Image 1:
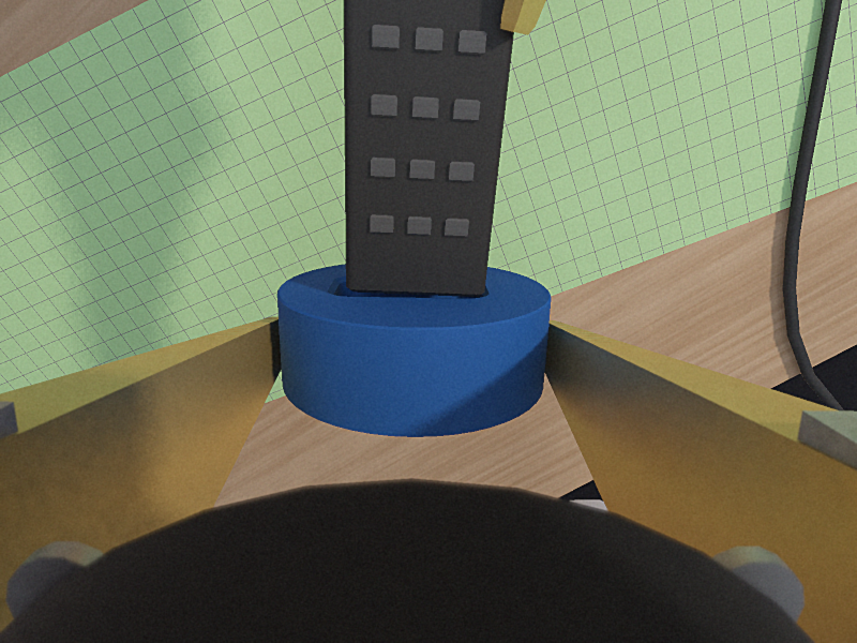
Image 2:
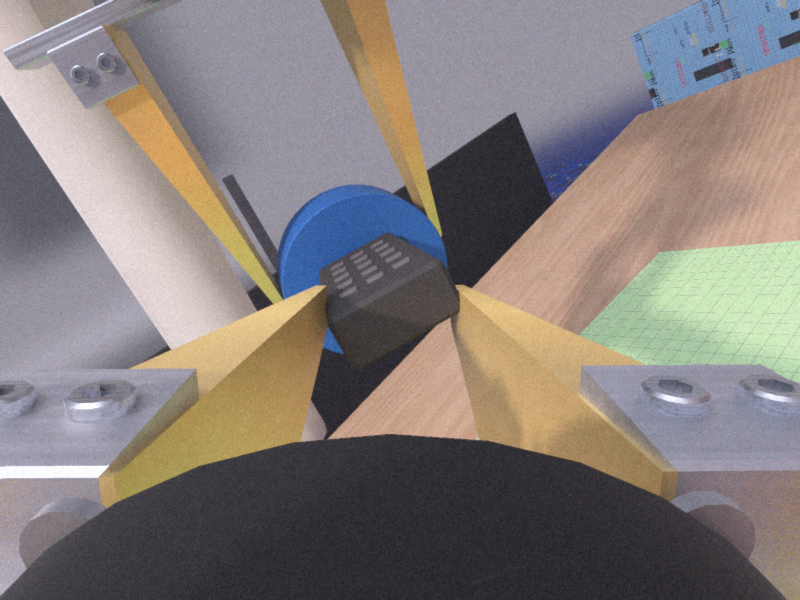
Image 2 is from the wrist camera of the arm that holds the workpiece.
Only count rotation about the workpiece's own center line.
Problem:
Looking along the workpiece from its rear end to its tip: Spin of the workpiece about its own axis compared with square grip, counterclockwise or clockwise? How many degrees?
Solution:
27.7° counterclockwise
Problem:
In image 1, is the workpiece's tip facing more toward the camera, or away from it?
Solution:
away
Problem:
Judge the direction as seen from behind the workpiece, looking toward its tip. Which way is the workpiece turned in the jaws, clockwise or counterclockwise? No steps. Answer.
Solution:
counterclockwise
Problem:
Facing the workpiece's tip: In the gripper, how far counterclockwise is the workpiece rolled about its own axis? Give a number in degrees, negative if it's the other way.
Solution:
-27.7
